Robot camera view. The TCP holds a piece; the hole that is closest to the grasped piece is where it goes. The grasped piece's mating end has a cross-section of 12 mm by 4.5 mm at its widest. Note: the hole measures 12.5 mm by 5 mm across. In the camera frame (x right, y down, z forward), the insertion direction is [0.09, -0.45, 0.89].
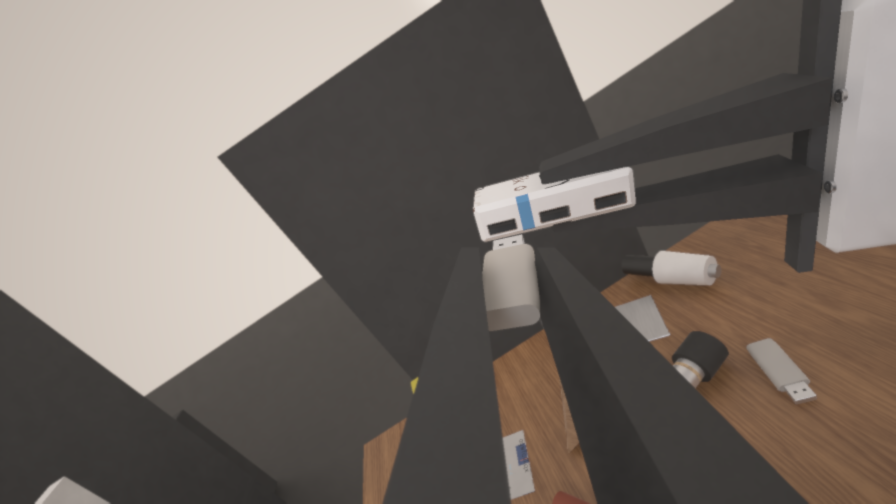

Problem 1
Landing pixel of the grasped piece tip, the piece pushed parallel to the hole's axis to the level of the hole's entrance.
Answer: [507, 227]
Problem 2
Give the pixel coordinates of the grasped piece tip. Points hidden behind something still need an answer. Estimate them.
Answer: [509, 242]
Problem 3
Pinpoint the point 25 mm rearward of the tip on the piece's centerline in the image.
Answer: [508, 272]
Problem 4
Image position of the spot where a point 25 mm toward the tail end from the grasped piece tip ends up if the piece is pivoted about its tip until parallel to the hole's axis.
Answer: [512, 271]
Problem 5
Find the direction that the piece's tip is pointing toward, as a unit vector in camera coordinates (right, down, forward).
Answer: [0.14, -0.46, 0.88]
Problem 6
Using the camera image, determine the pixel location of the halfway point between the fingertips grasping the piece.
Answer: [506, 268]
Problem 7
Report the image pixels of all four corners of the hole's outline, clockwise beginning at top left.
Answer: [487, 225], [514, 218], [517, 228], [490, 235]
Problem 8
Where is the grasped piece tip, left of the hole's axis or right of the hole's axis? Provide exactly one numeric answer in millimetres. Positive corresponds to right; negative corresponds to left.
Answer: 2.2
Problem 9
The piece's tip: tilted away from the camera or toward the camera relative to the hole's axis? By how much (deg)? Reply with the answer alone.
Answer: toward, 1 deg
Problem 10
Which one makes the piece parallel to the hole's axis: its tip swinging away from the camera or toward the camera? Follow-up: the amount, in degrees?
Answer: away, 1 deg
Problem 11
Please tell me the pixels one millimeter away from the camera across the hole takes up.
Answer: 2.1
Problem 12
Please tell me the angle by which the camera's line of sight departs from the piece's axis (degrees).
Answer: 25 deg
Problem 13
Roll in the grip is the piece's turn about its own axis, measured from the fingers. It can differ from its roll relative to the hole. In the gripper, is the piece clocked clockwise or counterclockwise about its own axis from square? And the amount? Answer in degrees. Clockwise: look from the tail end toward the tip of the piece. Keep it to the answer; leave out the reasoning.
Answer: counterclockwise, 16 deg
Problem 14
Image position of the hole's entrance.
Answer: [502, 227]
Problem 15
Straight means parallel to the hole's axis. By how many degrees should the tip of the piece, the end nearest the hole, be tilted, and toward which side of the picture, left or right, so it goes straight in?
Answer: 3° to the left
